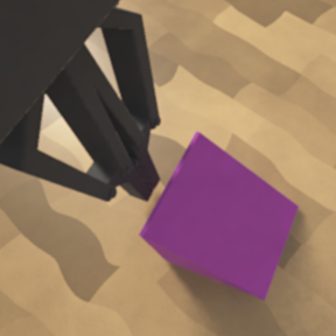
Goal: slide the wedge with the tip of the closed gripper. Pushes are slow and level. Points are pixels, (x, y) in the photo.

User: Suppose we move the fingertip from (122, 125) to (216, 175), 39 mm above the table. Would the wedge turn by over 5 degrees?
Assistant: Yes
